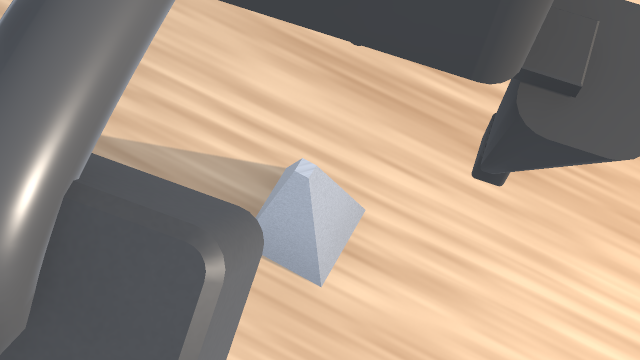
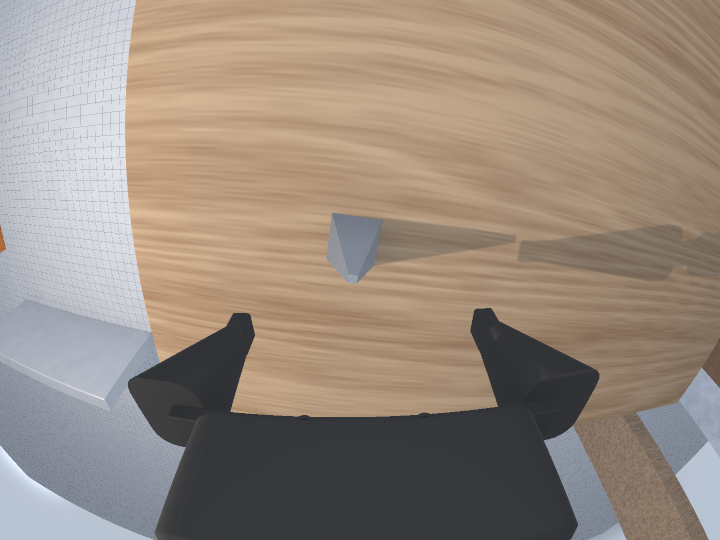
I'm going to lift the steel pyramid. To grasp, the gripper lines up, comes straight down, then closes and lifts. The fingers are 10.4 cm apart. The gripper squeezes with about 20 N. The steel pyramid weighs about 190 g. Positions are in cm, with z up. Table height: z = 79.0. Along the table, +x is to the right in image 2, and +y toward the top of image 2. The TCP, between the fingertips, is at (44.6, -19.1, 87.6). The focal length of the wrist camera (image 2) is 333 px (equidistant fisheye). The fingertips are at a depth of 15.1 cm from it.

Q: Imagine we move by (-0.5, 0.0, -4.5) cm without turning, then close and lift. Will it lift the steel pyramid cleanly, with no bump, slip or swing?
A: Yes.
